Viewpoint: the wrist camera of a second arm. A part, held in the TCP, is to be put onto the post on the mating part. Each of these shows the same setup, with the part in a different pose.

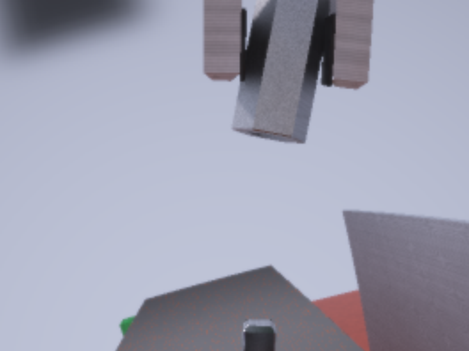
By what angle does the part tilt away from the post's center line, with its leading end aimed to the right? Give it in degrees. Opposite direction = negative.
-8

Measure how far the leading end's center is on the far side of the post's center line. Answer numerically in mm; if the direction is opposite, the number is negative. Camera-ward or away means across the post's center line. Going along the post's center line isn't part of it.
+6.2

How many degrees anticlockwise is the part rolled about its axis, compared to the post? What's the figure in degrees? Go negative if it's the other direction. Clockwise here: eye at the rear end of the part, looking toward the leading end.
-26

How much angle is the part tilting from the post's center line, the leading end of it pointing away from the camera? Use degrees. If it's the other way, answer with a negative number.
0

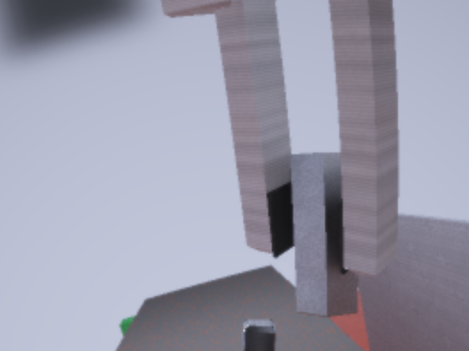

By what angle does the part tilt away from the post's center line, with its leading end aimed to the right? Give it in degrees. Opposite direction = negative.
+5

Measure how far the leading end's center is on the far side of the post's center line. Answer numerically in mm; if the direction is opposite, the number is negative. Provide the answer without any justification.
+9.6

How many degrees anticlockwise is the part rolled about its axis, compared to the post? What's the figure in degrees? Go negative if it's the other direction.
-9

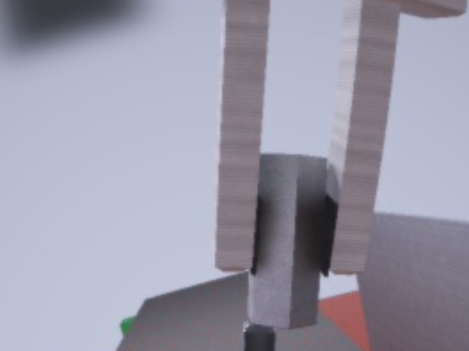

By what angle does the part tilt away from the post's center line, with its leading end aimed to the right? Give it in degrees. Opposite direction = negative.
0

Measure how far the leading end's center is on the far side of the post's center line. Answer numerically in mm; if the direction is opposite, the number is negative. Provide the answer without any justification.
+2.4

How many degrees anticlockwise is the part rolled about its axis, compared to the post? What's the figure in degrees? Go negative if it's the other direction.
+7

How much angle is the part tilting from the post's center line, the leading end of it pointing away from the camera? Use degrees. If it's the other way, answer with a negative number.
0

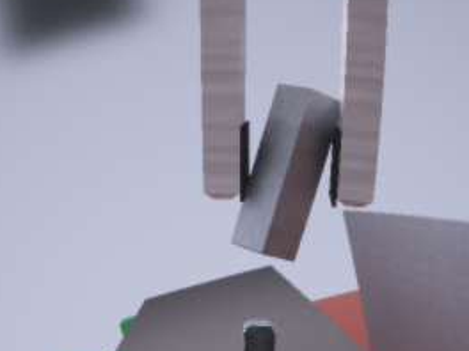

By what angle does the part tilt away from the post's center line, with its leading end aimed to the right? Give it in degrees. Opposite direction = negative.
-14

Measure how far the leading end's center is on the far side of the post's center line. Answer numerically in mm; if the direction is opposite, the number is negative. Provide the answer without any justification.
+4.4

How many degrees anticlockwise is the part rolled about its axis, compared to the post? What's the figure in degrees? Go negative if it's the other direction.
-5

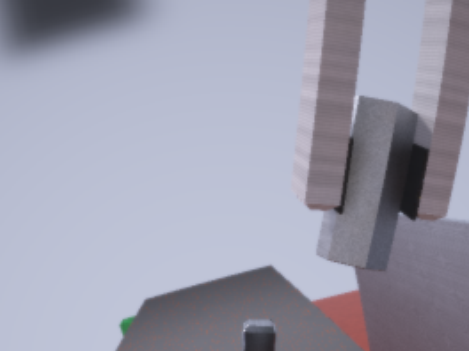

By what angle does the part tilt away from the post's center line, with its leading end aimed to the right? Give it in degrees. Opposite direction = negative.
-8

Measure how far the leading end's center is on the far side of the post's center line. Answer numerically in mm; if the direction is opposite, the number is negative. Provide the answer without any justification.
+6.0

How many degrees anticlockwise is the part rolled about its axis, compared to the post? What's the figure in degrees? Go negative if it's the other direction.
+11

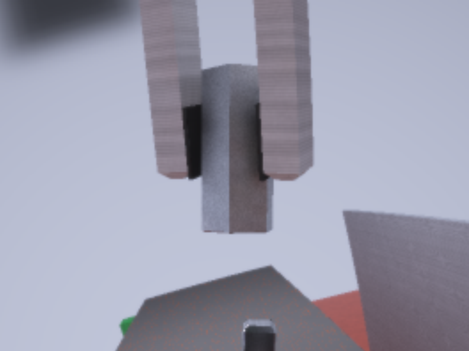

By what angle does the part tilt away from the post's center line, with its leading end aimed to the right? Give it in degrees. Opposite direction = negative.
+1

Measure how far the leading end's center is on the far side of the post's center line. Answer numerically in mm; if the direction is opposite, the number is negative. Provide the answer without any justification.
+5.7

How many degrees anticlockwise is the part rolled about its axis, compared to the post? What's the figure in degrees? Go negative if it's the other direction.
-11

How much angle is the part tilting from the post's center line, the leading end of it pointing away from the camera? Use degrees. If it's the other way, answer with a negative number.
-1

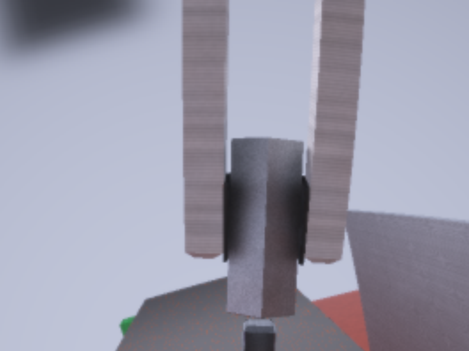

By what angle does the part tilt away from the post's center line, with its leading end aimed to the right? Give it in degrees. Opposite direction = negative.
0

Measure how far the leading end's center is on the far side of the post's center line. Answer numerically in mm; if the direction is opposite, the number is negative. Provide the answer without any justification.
0.0

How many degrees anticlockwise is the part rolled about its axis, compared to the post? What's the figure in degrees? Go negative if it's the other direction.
0

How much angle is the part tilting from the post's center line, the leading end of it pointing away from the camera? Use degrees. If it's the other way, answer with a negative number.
0
